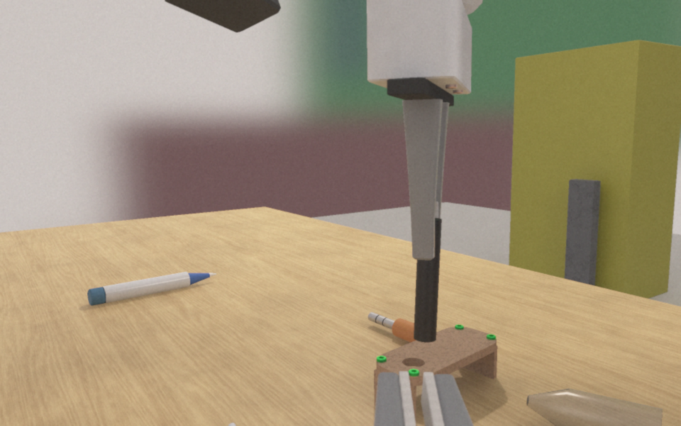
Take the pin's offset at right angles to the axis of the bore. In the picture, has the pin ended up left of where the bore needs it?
No
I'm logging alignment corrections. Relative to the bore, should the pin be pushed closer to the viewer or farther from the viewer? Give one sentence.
It should be pushed farther from the viewer.
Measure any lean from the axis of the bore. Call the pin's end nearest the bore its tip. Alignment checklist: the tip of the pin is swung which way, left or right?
left
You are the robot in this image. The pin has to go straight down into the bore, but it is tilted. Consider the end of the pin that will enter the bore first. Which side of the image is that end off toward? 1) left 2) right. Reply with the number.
1
